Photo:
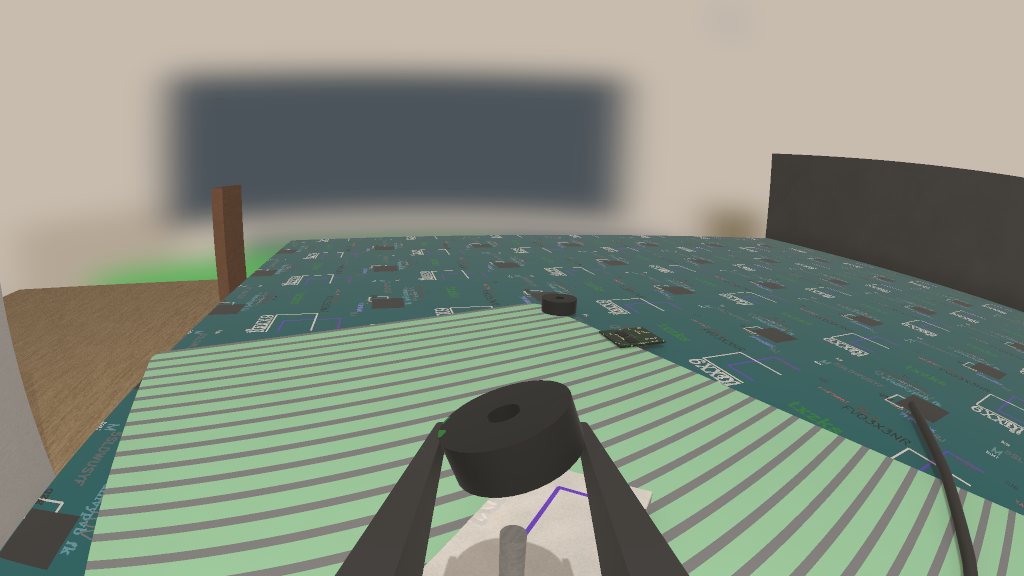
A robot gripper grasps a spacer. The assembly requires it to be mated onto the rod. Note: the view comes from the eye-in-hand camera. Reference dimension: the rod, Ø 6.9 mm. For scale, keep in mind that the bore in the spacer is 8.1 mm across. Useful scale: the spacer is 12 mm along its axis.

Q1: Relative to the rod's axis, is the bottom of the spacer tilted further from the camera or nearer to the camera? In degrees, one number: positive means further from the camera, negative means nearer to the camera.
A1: -2
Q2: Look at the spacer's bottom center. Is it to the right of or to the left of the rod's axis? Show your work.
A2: Bottom at (520, 456), rod at (513, 533)
Gap along the axis ≈ 22.5 mm
Pushed straight on, it lands at (516, 526)
Its miss has a component of 2.9 px to the right
Scale that way ≈ 3.93 px/mm
Offset = 2.9 / 3.93 = 0.7 mm
Answer: right
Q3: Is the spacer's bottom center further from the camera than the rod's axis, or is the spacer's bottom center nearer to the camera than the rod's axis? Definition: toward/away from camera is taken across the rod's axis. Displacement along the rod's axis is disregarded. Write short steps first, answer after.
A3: Bottom at (520, 456), rod at (513, 533)
Gap along the axis ≈ 22.5 mm
Pushed straight on, it lands at (516, 526)
Its miss has a component of 7.8 px further from the camera
Scale that way ≈ 2.57 px/mm
Offset = 7.8 / 2.57 = 3.0 mm
Answer: further
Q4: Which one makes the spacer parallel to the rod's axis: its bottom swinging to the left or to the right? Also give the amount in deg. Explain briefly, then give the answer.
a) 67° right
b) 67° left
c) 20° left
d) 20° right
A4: Bottom at (520, 456)
10 mm back along its center line: (506, 420)
If it were straight, that would be at (521, 420)
The difference has a component of 15.1 px to the left
At about 4.44 px/mm, that's 15.1 / 4.44 = 3.4 mm
Its top leans asin(3.4 / 10) = 20° that way, so its bottom points to the right
Answer: c
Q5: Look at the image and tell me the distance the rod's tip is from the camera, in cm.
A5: 12.6 cm
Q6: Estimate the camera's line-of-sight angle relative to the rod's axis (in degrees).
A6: 46°
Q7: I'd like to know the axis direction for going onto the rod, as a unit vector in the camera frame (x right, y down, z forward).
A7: [-0.03, 0.97, 0.24]
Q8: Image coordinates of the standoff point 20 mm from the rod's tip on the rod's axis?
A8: (516, 472)
